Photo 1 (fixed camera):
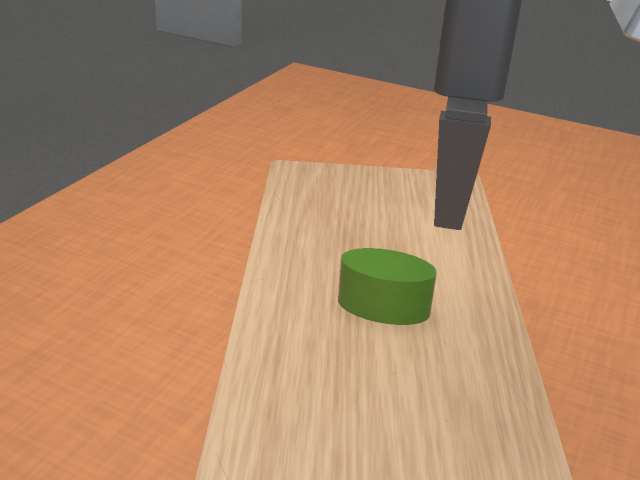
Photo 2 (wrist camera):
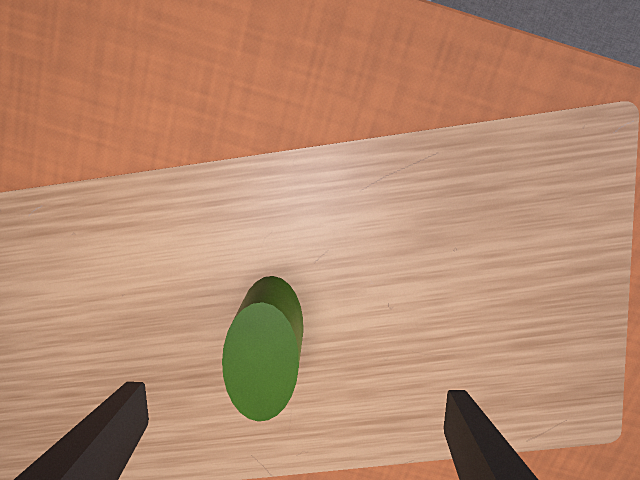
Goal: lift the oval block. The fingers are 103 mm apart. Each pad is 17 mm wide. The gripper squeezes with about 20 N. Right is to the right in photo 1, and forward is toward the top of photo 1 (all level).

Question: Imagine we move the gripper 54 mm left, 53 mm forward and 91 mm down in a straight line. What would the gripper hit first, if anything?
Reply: Nothing
